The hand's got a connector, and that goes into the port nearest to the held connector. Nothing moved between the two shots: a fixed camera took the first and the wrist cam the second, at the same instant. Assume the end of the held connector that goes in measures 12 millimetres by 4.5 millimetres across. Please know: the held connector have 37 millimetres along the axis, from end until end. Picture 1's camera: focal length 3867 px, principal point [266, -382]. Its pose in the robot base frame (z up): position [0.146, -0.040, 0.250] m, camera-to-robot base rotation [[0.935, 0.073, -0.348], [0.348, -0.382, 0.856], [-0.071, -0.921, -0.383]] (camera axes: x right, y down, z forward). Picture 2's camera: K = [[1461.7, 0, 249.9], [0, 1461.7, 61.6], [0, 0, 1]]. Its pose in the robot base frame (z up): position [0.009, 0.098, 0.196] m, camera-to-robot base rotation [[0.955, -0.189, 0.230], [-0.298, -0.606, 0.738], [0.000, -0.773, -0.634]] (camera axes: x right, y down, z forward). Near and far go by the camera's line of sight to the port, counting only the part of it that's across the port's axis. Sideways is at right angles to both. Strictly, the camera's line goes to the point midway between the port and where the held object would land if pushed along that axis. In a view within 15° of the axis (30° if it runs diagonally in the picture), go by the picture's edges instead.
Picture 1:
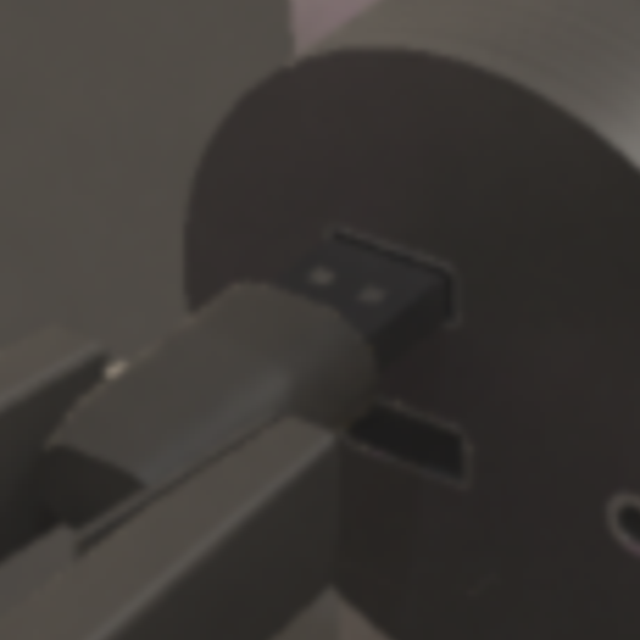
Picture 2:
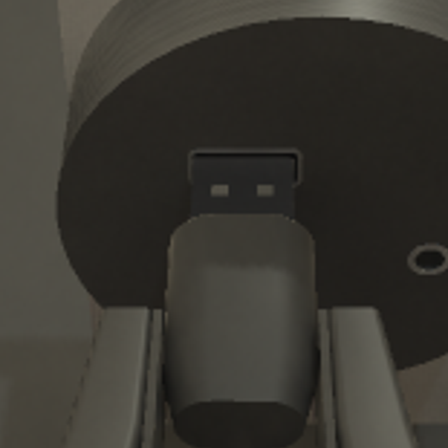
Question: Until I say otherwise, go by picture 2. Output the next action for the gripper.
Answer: It's lined up and straight, so slide it straight in.
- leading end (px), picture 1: [389, 277]
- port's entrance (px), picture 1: [392, 276]
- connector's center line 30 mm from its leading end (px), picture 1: [162, 454]
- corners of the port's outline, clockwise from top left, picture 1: [330, 229], [452, 271], [455, 323], [334, 280]
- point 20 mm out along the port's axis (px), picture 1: [246, 391]
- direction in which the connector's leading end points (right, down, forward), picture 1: [0.62, -0.34, 0.71]
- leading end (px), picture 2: [243, 170]
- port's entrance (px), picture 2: [245, 168]
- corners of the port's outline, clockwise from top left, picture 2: [192, 152], [297, 152], [297, 183], [193, 183]
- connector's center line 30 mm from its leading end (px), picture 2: [240, 367]
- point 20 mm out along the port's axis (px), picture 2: [244, 293]
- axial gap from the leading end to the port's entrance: 0 mm
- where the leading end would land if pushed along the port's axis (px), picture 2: [243, 169]
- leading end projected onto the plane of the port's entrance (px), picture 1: [390, 276]
